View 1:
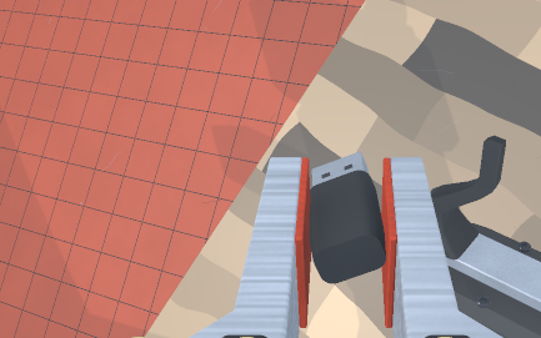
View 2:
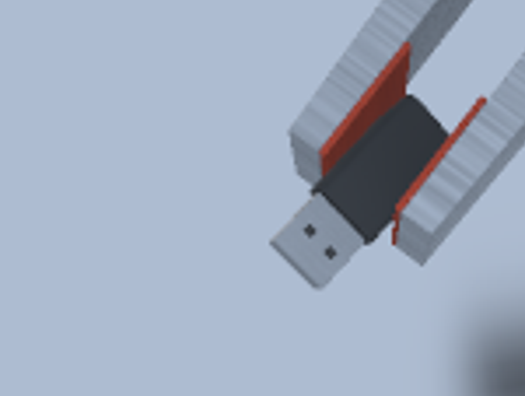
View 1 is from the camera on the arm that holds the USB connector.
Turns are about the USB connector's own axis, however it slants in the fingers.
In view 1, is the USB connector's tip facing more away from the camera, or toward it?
away
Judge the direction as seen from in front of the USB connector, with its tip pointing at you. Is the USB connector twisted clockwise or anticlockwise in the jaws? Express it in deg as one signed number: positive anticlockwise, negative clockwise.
-21
